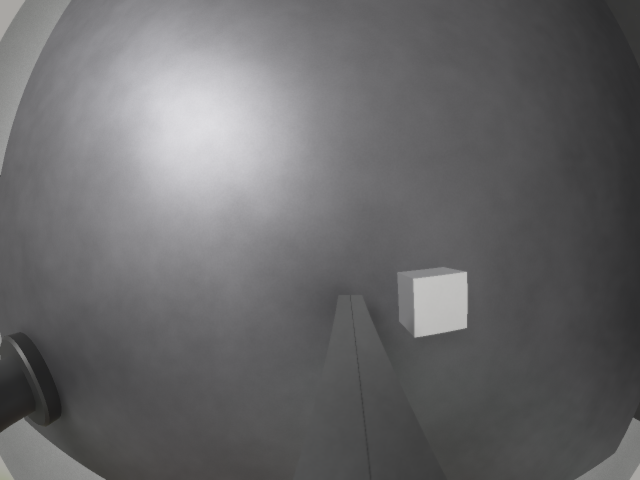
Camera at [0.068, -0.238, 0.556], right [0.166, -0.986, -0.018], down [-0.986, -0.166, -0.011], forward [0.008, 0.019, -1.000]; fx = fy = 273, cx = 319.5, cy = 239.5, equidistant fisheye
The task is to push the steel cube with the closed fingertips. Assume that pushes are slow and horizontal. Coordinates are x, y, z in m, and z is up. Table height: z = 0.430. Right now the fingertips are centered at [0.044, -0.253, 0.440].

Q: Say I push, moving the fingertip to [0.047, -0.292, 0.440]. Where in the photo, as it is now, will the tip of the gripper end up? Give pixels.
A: [431, 309]

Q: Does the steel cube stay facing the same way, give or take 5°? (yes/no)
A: no
